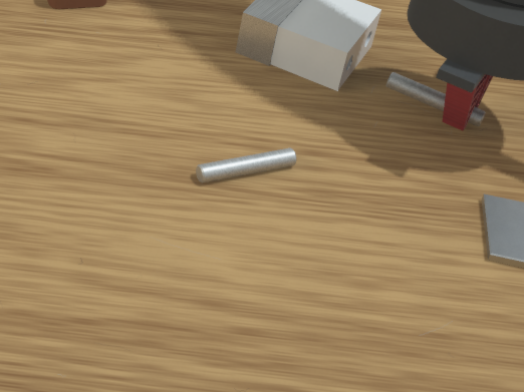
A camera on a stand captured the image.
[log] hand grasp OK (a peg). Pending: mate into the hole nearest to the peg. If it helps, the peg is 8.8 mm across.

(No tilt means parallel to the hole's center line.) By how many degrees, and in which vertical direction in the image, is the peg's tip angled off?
2° up
